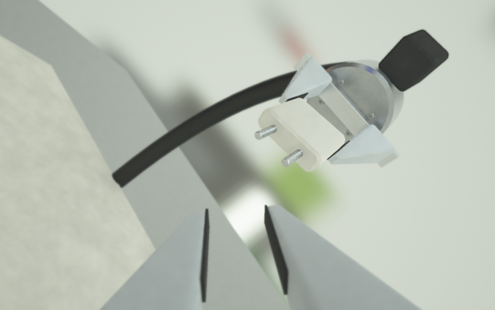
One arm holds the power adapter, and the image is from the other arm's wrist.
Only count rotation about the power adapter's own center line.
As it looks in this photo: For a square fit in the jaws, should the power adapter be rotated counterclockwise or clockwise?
Clockwise

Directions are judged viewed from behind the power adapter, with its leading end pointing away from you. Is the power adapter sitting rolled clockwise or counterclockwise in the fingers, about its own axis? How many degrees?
8° clockwise

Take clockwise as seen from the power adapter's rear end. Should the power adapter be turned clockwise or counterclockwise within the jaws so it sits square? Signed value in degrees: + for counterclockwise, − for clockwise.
8

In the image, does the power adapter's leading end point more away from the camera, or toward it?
Toward
